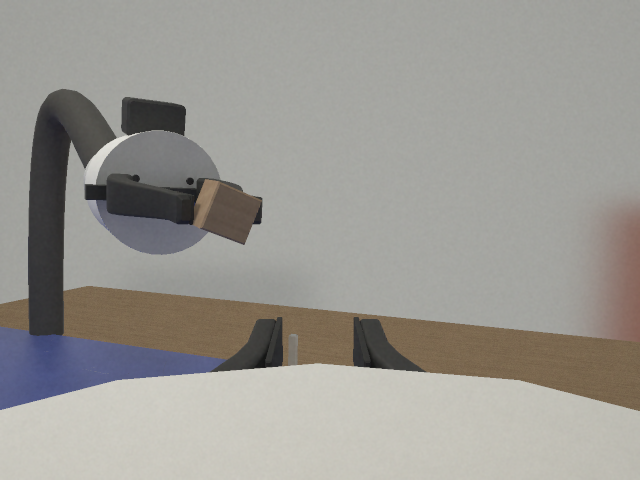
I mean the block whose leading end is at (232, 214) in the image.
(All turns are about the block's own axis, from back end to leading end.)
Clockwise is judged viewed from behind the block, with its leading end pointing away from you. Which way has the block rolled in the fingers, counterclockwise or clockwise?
counterclockwise

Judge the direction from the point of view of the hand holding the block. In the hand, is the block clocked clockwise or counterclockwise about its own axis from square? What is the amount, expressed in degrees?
20.5° counterclockwise

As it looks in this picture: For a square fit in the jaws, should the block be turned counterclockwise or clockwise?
counterclockwise

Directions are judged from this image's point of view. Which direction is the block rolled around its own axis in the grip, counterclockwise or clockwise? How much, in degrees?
20.5° clockwise
